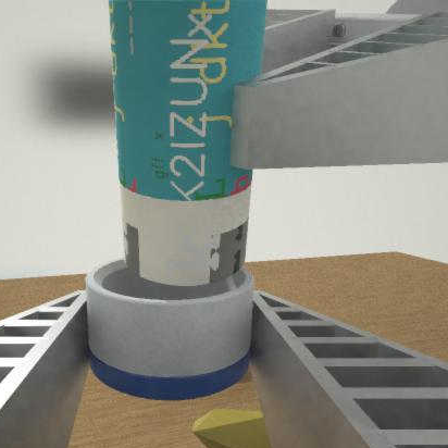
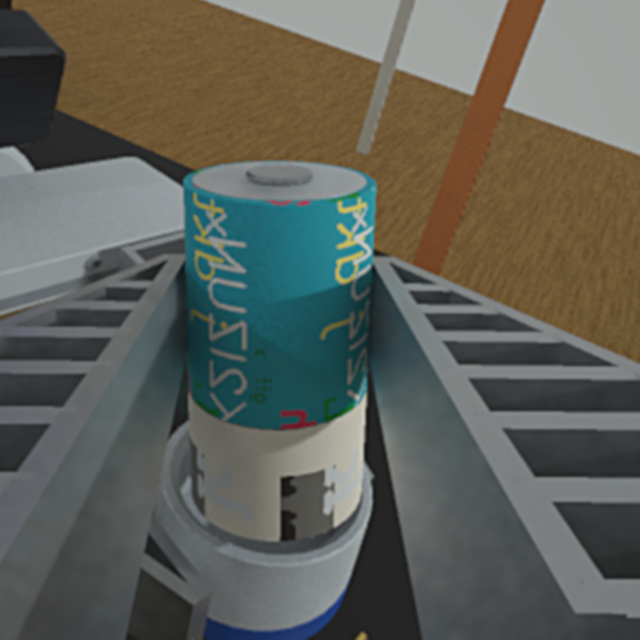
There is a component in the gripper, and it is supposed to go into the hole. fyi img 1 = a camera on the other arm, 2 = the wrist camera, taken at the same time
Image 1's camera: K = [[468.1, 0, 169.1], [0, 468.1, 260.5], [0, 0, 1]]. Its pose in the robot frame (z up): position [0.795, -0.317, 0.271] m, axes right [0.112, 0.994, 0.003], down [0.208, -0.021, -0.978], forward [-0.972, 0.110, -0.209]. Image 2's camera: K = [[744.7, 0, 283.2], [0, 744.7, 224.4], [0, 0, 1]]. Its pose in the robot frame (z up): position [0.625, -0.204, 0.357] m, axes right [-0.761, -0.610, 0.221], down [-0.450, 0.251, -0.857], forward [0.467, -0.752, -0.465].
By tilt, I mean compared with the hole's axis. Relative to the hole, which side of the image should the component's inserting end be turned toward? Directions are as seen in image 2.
Left
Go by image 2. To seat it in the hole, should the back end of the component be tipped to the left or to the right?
right
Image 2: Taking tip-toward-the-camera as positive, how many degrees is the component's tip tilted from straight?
8 degrees
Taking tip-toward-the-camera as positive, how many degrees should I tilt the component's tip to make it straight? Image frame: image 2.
-8 degrees
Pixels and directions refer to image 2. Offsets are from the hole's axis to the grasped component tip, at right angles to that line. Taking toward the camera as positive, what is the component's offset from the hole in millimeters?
6 mm
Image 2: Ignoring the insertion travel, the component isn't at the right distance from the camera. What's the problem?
It's too close to the camera.
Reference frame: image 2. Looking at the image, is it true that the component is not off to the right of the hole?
No
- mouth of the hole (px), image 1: (169, 273)
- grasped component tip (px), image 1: (184, 254)
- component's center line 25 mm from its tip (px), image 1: (185, 165)
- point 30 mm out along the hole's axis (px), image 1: (169, 157)
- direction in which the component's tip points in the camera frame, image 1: [0.00, 0.87, 0.49]
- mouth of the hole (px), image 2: (267, 473)
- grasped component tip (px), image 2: (276, 485)
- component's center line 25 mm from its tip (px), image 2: (277, 368)
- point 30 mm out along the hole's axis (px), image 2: (295, 354)
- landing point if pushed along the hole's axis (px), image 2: (272, 499)
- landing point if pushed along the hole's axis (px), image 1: (184, 268)
